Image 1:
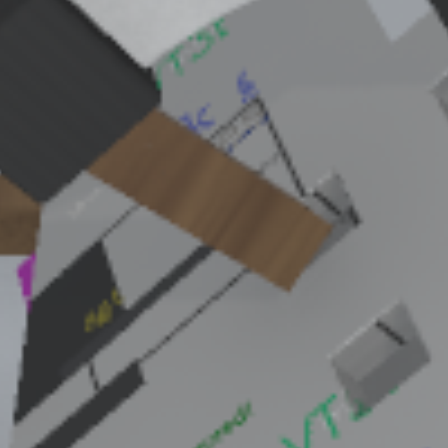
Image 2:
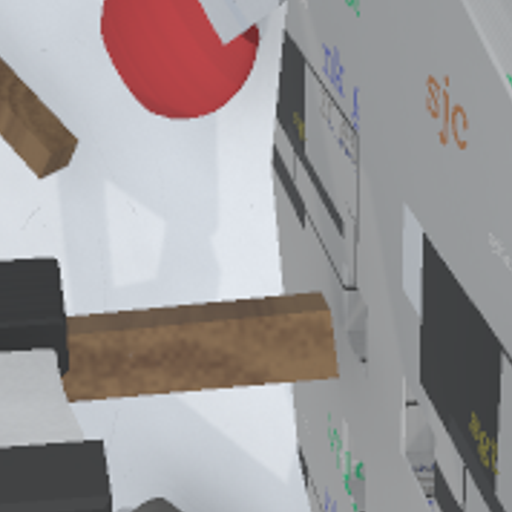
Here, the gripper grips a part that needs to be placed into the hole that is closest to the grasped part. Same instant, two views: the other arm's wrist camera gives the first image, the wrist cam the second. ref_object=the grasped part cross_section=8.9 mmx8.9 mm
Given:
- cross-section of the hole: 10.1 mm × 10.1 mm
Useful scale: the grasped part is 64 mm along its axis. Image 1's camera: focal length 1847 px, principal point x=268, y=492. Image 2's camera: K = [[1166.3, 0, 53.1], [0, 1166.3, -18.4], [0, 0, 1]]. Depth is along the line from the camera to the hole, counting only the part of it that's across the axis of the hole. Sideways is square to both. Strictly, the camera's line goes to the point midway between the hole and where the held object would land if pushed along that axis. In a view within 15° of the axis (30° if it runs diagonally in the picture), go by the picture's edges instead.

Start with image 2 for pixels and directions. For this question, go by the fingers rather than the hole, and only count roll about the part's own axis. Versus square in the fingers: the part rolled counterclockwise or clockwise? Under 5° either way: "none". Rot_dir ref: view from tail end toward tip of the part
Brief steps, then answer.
Across its tip, its midline runs from x=325, y=300 to x=334, y=366
Square in the fingers, that would run from x=327, y=304 to x=332, y=361
So it's rolled about 17° counterclockwise
Answer: counterclockwise
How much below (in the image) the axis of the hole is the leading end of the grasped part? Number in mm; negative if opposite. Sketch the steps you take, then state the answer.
Tip at x=330, y=333, hole at x=355, y=320
Gap along the axis ≈ 2.6 mm
Pushed straight in, it lands at x=349, y=331
Its miss has a component of 11.1 px down in the image
Scale that way ≈ 7.95 px/mm
Offset = 11.1 / 7.95 = 1.4 mm
Answer: +1.4
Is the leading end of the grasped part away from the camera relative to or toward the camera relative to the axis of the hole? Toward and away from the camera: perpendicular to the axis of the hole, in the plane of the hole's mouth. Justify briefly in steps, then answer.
Image 2: tip at x=330, y=333, hole at x=355, y=320
Image 1: tip at x=290, y=243, hole at x=313, y=223
Let g be the gap along the axis, d the offset away from image 2's camera, and s the offset downward in image 2
s ≈ 1.4 mm
In image 2 it looks 3.5 mm out along the axis: 0.97 g + 0.23 d = 3.5
In image 1 it looks 3.4 mm across the axis (down is positive): 0.94 d - 0.33 s = 3.4
Solving: g = 2.6 mm, d = 4.1 mm
Answer: away
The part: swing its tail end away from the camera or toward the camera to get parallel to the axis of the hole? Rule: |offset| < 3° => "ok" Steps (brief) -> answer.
If it were straight, the part would be seen about 78° from end-on
It's seen about 84° from end-on
Its tail end leans 84 - 78 = 6° away from the camera, so its tip points toward the camera
Answer: toward
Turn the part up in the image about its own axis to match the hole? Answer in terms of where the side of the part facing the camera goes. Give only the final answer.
no
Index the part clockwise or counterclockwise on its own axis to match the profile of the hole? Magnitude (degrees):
clockwise, 17°
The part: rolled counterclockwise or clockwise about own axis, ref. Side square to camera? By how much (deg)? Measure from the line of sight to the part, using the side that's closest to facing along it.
clockwise, 18°
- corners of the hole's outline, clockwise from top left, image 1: x=269, y=226, x=334, y=170, x=359, y=221, x=292, y=278
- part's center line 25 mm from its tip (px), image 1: x=133, y=145
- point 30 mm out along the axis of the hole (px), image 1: x=138, y=74
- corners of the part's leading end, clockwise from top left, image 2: x=321, y=291, x=330, y=310, x=339, y=377, x=329, y=355
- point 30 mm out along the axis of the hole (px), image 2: x=126, y=338
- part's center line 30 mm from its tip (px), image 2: x=107, y=354
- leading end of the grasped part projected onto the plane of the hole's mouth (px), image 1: x=305, y=255
